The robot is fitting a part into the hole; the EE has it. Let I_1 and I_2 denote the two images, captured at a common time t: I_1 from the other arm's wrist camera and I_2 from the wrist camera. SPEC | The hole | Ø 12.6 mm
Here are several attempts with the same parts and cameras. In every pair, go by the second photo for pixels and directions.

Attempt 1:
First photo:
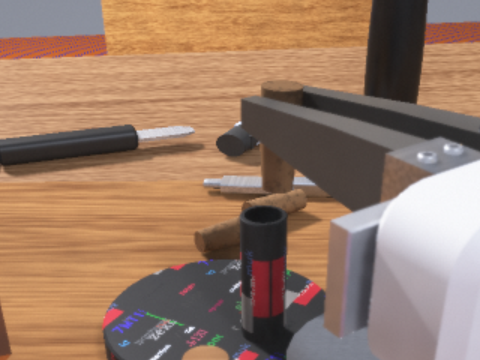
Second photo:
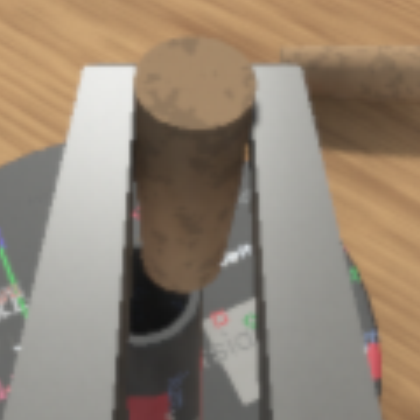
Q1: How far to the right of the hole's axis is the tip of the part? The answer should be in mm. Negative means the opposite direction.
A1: 5.3
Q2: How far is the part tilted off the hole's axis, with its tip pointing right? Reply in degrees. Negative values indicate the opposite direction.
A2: -3
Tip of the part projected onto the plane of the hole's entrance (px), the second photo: (183, 290)

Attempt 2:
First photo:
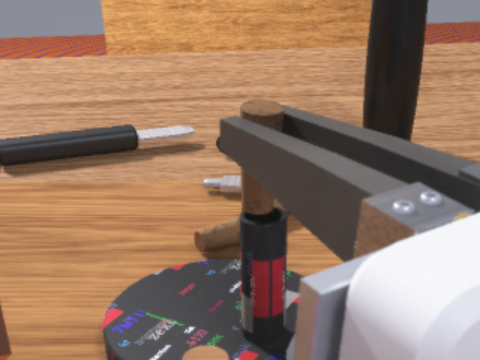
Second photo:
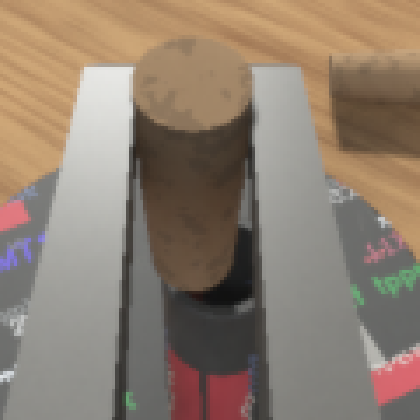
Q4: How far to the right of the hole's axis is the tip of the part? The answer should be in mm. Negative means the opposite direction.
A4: -3.7
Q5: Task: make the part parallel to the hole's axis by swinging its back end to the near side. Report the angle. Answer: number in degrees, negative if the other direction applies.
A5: -4
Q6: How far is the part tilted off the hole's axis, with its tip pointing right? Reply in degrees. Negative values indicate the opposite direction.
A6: -1
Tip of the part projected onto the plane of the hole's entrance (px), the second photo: (192, 275)

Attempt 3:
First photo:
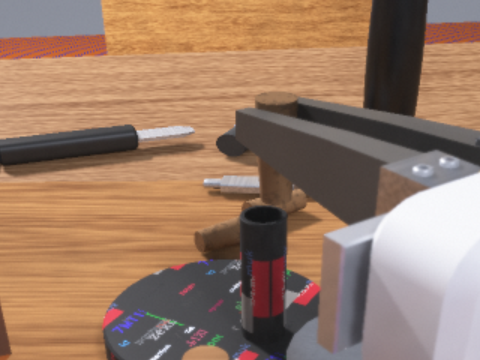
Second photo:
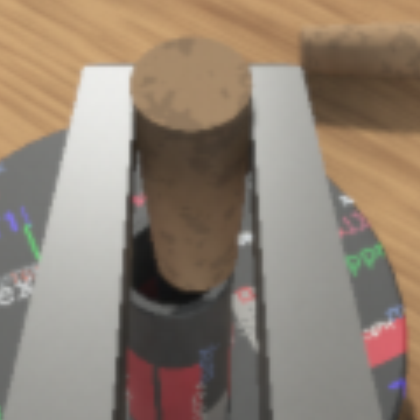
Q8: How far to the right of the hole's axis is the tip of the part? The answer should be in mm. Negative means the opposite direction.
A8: 3.0
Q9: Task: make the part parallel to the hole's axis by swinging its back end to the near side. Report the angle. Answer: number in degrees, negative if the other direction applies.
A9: 0
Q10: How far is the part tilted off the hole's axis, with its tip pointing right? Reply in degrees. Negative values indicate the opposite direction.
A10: 1
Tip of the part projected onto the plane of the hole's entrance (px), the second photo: (197, 278)
